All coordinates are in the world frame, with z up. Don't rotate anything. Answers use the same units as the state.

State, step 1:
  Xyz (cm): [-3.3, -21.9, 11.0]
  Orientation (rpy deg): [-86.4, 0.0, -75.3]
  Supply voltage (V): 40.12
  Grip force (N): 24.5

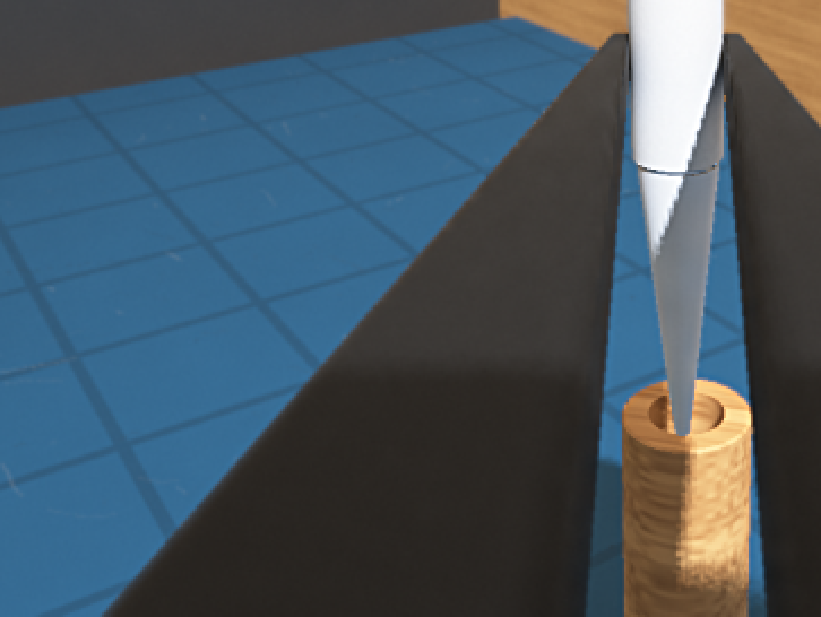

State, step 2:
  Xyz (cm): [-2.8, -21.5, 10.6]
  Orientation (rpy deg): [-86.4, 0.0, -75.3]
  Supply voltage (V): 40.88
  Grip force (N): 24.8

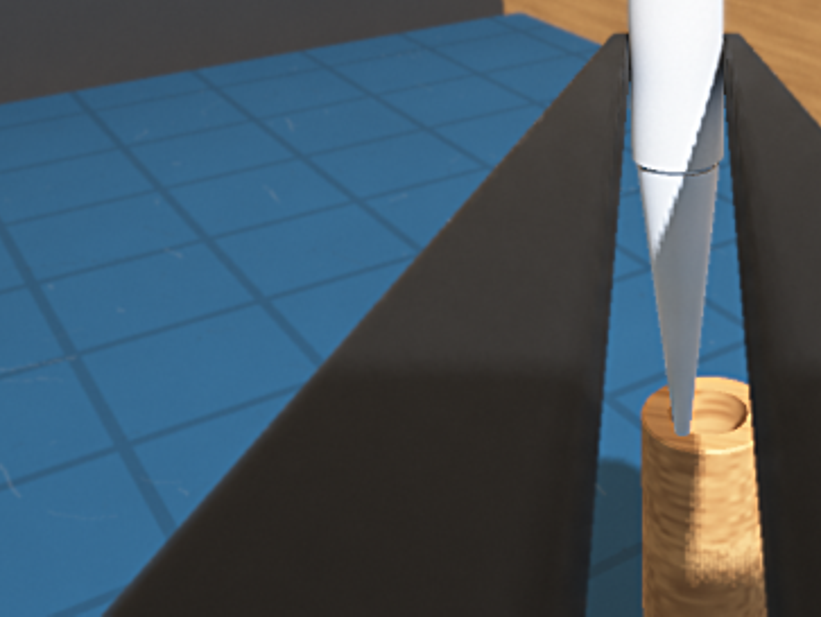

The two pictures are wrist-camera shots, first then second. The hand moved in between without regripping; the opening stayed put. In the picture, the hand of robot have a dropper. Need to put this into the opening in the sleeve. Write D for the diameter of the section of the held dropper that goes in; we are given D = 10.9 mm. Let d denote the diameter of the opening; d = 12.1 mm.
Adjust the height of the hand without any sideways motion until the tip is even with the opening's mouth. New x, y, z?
[-2.8, -21.5, 10.0]
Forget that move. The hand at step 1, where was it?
[-3.3, -21.9, 11.0]
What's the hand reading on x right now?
-2.8 cm
